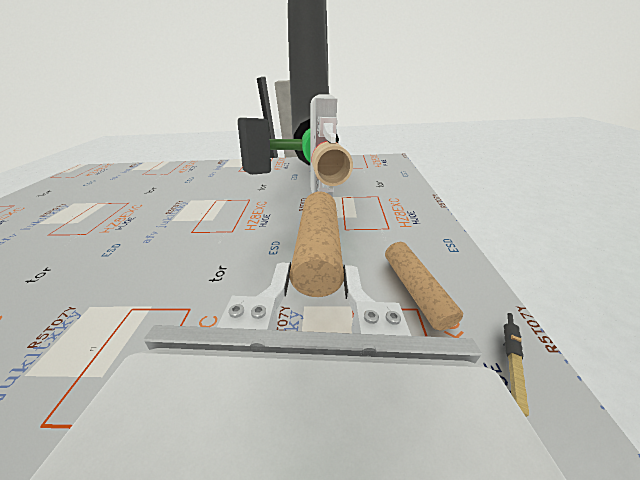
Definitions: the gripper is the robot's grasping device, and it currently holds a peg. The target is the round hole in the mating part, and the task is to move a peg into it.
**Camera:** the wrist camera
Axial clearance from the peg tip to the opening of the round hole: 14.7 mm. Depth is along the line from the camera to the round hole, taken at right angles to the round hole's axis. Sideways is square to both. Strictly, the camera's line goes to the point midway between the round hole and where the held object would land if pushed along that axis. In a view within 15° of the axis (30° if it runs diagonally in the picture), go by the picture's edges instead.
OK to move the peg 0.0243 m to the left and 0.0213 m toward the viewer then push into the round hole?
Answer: No. That move goes the wrong way. Swing the peg's rear end 7 degrees to the right and 3 degrees away from the viewer, pivoting on its tip. Move the peg 0.0243 m to the right and 0.0213 m toward the viewer. Then slide it straight in.
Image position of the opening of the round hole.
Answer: (333, 166)
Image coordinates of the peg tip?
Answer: (319, 206)
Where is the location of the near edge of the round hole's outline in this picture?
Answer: (327, 151)
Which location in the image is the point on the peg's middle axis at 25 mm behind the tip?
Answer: (319, 218)
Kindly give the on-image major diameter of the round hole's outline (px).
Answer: 34
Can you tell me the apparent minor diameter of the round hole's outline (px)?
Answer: 32
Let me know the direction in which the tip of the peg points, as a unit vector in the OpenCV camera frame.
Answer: [0.02, -0.51, 0.86]
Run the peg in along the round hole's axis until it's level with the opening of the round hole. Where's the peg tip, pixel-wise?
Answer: (318, 200)
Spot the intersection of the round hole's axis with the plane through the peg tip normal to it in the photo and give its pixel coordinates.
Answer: (336, 171)
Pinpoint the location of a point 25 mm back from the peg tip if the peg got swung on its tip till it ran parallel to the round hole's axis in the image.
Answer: (323, 218)
